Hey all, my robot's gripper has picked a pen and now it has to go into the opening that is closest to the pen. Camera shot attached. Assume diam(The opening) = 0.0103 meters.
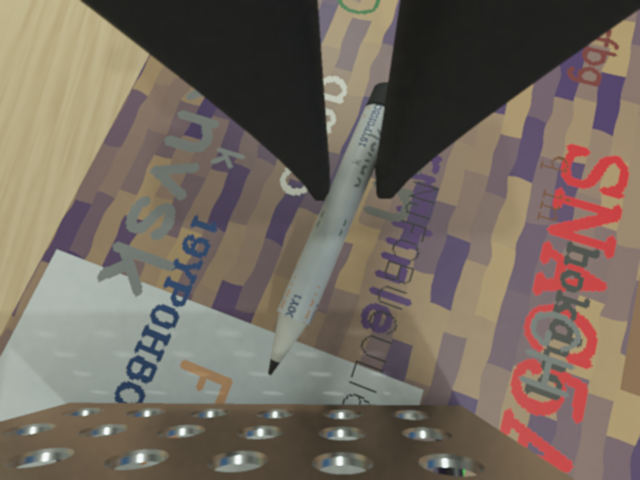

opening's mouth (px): (260, 431)
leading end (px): (269, 374)
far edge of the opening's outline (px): (261, 426)
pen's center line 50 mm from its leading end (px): (342, 203)
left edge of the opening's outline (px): (239, 432)
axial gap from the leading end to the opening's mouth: 13 mm
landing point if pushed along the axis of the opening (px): (268, 432)

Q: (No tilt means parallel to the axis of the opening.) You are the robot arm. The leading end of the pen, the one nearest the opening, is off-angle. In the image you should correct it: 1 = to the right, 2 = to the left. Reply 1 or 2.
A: 1

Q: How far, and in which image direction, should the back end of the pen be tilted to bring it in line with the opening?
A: 23° to the left

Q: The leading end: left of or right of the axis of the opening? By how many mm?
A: right, 2 mm

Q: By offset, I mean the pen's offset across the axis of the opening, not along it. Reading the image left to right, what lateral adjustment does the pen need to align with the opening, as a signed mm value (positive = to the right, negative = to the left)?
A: -2 mm

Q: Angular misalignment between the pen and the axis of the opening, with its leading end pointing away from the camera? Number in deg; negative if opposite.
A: 5

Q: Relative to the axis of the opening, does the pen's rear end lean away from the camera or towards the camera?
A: towards
